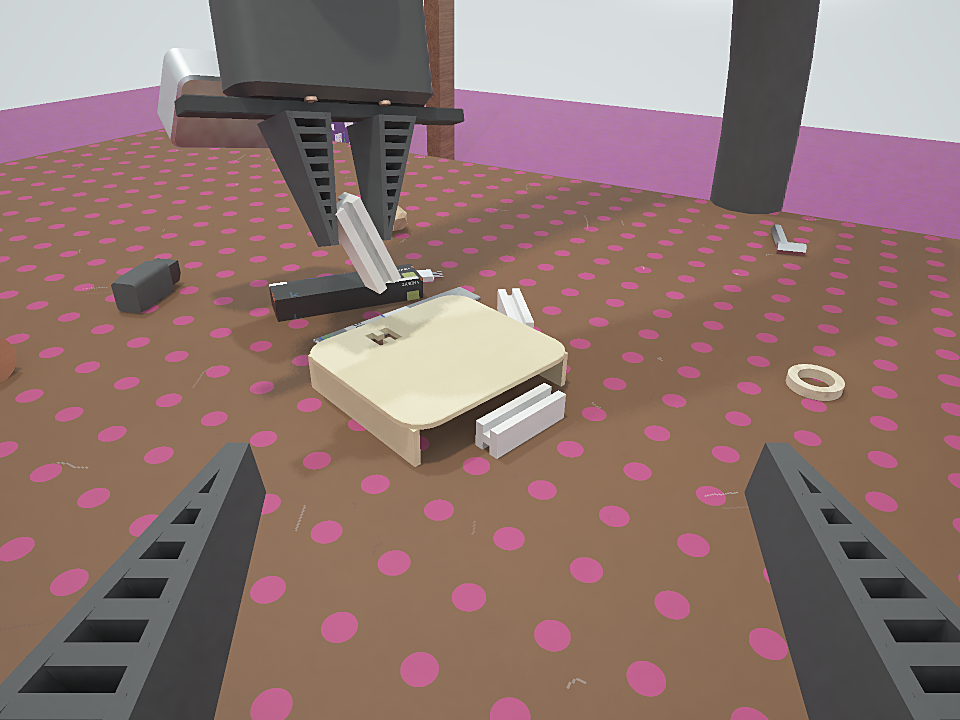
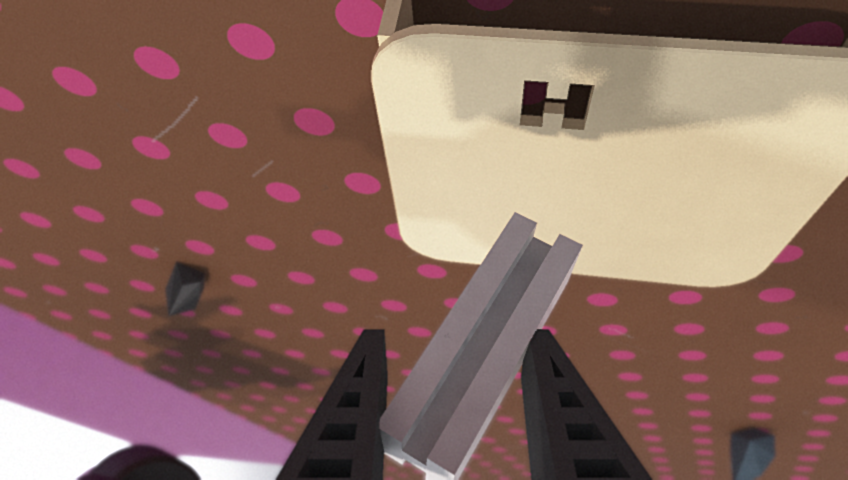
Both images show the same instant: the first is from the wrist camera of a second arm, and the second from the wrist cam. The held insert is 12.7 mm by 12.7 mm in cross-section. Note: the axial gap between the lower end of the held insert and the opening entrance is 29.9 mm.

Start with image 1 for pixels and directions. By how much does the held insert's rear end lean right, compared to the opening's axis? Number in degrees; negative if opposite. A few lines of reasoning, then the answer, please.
Tip at (383, 281)
30 mm back along its center line: (354, 228)
If it were straight, that would be at (379, 218)
The difference has a component of 25.8 px left
At about 2.35 px/mm, that's 25.8 / 2.35 = 11.0 mm
Its rear end leans asin(11.0 / 30) = 22° that way, so its tip points right
Answer: -22

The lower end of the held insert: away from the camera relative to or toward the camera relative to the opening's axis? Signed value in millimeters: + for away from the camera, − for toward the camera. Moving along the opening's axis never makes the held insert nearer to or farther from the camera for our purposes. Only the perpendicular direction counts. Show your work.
Image 1: tip at (383, 281), opening at (383, 336)
Image 2: tip at (542, 248), opening at (555, 106)
Let g be the gap along the axis, d the offset away from image 1's camera, and s the offset to the right in image 1
s ≈ 1.4 mm
In image 1 it looks 24.8 mm out along the axis: 0.88 g + 0.48 d = 24.8
In image 2 it looks 24.5 mm out along the axis: 0.75 g - 0.52 d + 0.41 s = 24.5
Solving: g = 29.8 mm, d = -3.0 mm
Answer: -3.0

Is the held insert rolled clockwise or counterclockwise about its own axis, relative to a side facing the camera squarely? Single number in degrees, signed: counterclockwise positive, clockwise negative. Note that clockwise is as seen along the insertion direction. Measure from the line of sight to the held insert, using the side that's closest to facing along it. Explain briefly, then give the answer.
Across its tip, its midline runs from (372, 290) to (393, 273)
Square to the camera, that would run from (370, 288) to (395, 275)
So it's rolled about 20° counterclockwise
Answer: 20

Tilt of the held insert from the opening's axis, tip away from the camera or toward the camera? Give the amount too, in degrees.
away, 9°

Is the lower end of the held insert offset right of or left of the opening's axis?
right

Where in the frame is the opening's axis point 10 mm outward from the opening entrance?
(382, 317)

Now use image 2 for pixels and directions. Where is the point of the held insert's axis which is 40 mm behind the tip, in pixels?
(424, 445)

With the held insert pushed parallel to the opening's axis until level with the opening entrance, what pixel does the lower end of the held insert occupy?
(550, 117)

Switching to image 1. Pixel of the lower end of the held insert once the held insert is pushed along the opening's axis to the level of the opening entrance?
(386, 339)
